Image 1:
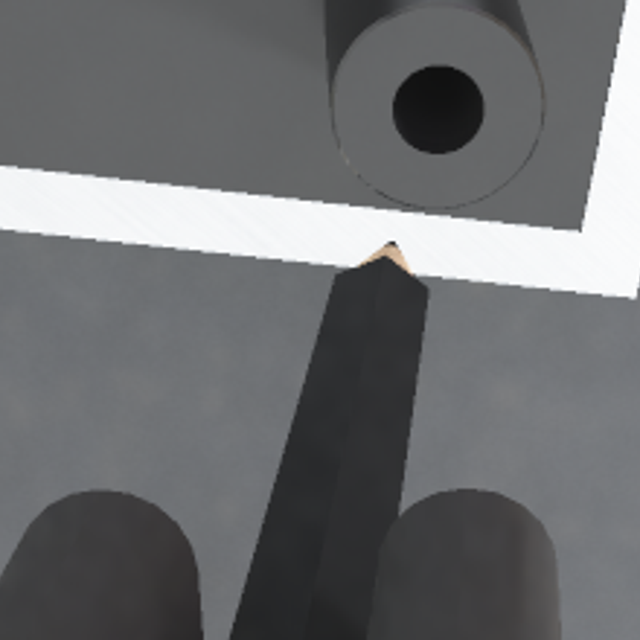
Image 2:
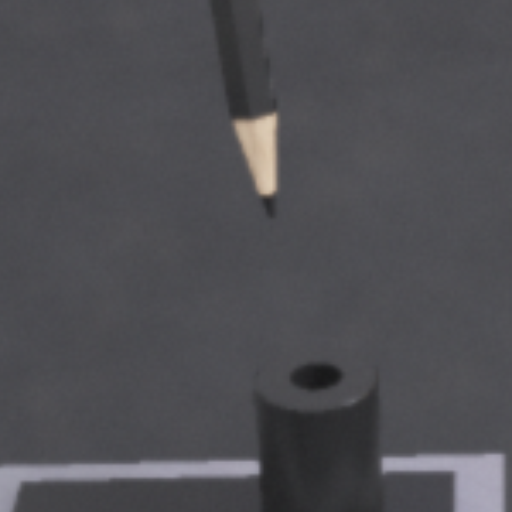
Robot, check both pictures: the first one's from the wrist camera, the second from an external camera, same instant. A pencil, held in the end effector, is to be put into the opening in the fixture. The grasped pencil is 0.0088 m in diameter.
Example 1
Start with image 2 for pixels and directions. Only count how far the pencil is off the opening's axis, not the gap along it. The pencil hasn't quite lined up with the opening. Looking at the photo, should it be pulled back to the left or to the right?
It should be pulled back to the right.
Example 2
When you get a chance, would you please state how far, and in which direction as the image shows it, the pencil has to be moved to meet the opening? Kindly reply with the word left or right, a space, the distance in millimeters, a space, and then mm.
right 6.2 mm
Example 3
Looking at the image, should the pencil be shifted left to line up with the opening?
No
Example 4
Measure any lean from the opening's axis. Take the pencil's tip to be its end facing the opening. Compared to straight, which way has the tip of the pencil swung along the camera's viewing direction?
Toward the camera
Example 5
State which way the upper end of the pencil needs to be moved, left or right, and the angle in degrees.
Right, 6 degrees
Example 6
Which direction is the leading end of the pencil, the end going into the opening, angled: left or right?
right
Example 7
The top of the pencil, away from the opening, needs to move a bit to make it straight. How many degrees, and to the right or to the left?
6° to the right
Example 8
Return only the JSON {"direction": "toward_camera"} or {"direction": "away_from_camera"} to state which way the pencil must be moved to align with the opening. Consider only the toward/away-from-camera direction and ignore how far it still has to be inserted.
{"direction": "away_from_camera"}
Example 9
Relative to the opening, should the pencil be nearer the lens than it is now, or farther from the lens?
Farther
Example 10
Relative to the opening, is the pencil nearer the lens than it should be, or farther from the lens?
Nearer
